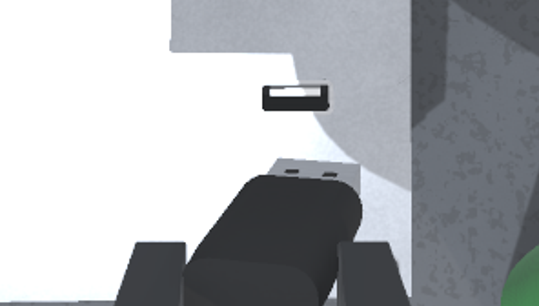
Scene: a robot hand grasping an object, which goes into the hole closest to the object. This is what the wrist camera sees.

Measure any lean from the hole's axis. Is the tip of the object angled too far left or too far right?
Too far right
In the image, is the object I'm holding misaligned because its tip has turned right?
Yes
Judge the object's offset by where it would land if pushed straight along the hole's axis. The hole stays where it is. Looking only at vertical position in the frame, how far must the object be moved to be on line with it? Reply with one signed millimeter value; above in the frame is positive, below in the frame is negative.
-5 mm
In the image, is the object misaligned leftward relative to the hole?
No
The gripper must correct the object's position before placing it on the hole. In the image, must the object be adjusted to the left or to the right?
To the left
